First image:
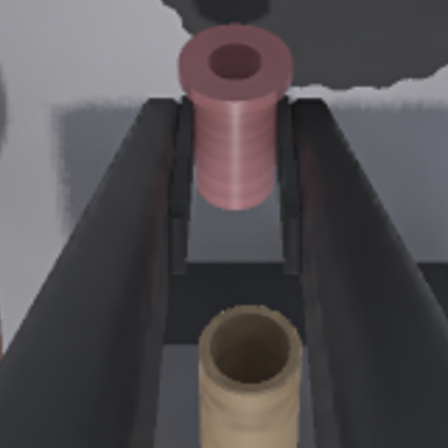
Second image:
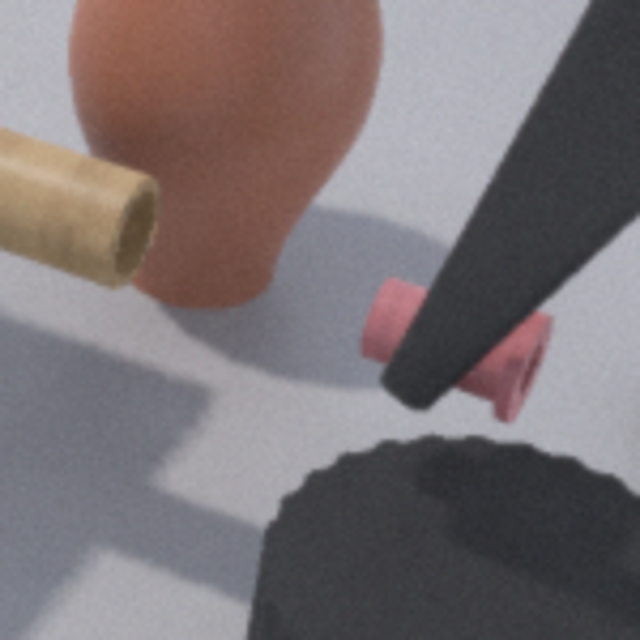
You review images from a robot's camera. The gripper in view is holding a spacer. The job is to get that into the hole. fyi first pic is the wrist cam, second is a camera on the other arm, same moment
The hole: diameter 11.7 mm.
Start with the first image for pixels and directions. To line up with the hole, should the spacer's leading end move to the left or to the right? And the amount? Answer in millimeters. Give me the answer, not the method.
right, 2 mm

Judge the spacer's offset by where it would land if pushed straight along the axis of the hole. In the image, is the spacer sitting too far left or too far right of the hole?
Left

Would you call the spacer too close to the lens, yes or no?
No

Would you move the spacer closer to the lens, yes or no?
Yes
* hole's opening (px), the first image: [250, 347]
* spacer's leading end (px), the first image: [235, 178]
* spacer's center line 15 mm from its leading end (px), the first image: [235, 93]
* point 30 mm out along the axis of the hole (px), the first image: [251, 203]
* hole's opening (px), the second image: [135, 234]
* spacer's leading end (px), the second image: [377, 317]
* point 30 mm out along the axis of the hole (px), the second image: [351, 308]
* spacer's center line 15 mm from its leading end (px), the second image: [490, 356]
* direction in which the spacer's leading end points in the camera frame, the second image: [-0.87, -0.38, 0.32]
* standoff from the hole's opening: 33 mm
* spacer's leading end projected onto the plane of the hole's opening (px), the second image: [142, 236]
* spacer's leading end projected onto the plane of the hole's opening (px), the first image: [235, 338]
